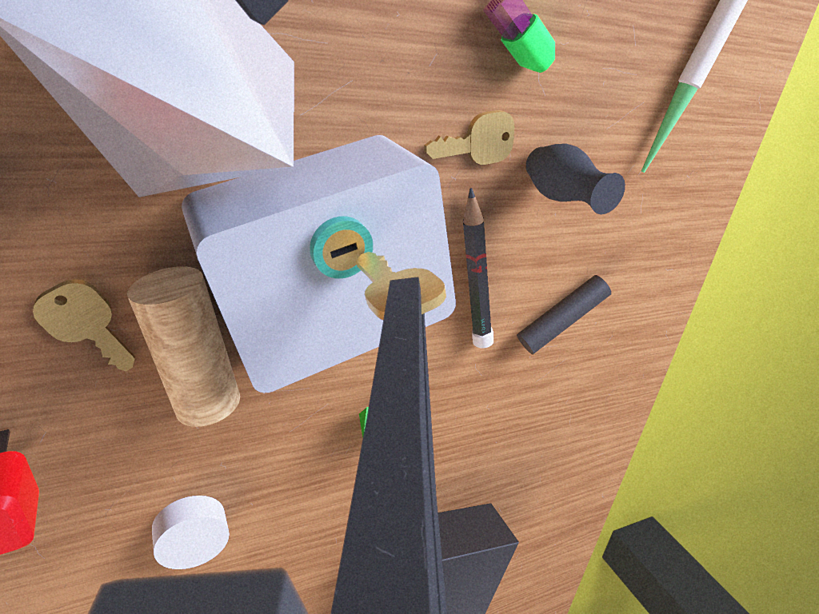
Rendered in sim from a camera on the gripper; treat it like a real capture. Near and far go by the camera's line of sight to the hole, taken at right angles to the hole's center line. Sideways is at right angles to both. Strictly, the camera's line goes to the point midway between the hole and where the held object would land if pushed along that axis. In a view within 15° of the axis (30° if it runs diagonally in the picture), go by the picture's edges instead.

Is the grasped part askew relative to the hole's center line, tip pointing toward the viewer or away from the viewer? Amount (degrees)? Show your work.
Tip at (365, 255)
30 mm back along its center line: (402, 290)
If it were straight, that would be at (401, 296)
The difference has a component of 3.9 px toward the viewer
At about 2.63 px/mm, that's 3.9 / 2.63 = 1.5 mm
Its rear end leans asin(1.5 / 30) = 3° that way, so its tip points away from the viewer
=> away, 3 deg

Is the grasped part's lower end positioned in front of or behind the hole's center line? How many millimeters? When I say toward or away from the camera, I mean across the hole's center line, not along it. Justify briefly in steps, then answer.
Tip at (365, 255), hole at (344, 250)
Gap along the axis ≈ 1.8 mm
Pushed straight in, it lands at (363, 253)
Its miss has a component of 15.3 px away from the viewer
Scale that way ≈ 2.52 px/mm
Offset = 15.3 / 2.52 = 6.1 mm
=> behind, 6.1 mm

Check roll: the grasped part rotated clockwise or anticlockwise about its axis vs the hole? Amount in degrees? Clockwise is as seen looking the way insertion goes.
0 deg

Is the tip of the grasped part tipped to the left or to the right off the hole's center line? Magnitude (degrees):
left, 2 deg

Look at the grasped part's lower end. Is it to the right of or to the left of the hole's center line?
right

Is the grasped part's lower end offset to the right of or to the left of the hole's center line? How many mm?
right, 4.3 mm
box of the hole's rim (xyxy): [329, 242, 357, 258]
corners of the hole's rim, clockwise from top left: (329, 251), (356, 242), (357, 249), (331, 258)
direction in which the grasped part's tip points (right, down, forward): [-0.43, -0.41, 0.81]
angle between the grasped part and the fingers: 27 deg
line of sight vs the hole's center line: 31 deg
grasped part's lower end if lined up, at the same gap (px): (345, 252)
